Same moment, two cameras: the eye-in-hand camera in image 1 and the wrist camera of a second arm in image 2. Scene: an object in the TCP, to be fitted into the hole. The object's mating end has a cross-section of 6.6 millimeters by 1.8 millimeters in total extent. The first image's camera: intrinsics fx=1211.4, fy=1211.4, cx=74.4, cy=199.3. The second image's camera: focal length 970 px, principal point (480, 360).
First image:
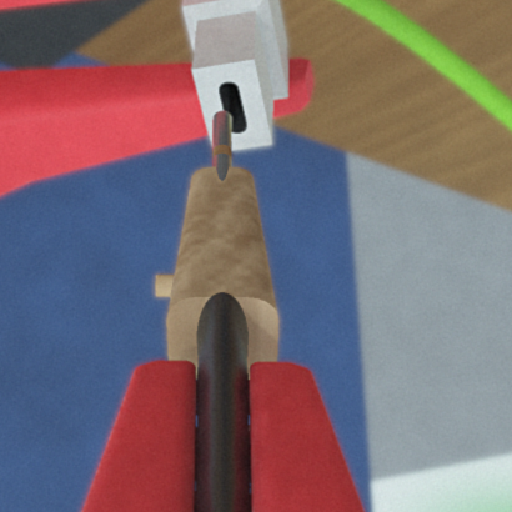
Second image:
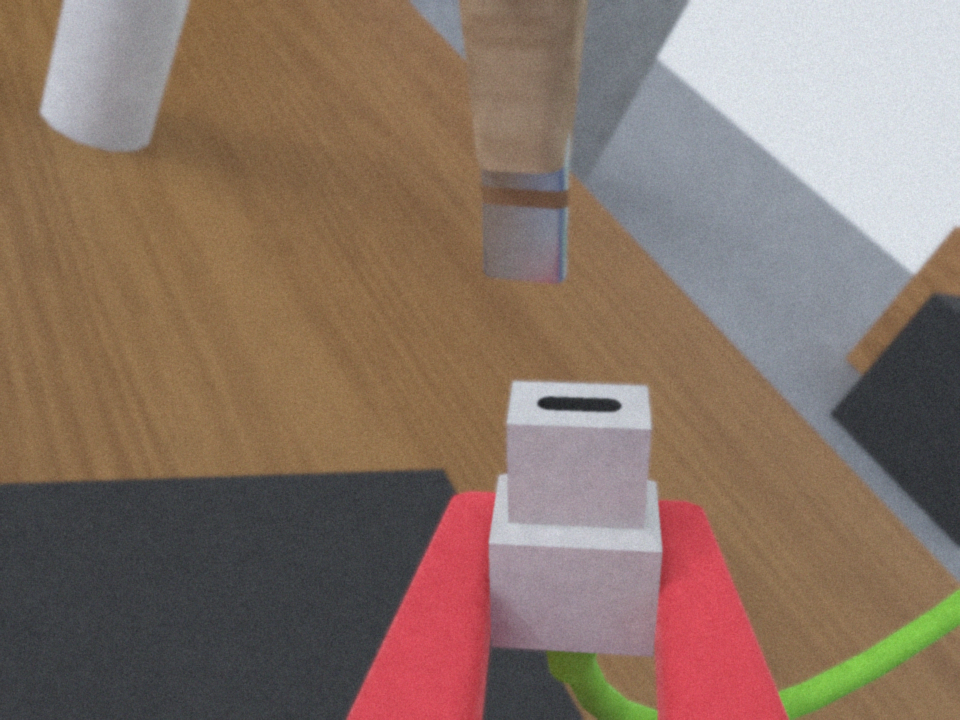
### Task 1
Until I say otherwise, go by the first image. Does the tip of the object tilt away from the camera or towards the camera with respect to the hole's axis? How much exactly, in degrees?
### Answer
away, 0.6 degrees

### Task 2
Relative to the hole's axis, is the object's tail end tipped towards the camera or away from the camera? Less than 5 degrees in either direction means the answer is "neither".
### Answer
neither

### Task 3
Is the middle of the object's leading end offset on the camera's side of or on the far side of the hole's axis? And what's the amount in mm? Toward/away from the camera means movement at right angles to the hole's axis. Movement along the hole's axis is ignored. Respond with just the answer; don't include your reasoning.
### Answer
camera's side, 4 mm

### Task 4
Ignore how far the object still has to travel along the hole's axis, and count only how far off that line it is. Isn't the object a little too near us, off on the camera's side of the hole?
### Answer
Yes

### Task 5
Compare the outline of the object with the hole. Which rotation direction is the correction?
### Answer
Counterclockwise

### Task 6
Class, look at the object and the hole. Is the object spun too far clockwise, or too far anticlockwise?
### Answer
clockwise

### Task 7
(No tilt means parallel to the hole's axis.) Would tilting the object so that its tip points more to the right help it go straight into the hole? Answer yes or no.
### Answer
yes

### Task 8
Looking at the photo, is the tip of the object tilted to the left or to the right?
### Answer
To the left.
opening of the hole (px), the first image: (233, 108)
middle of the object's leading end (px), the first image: (222, 136)
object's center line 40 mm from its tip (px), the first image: (222, 454)
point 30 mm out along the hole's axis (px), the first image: (222, 300)
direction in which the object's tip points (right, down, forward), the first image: [0.09, -0.63, 0.77]
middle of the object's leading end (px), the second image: (524, 276)
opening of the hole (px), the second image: (579, 404)
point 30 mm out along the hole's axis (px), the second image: (590, 22)
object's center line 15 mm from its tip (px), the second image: (524, 76)
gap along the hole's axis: 11 mm
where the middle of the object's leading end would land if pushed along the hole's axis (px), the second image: (524, 401)
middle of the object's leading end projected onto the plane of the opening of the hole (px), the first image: (226, 73)
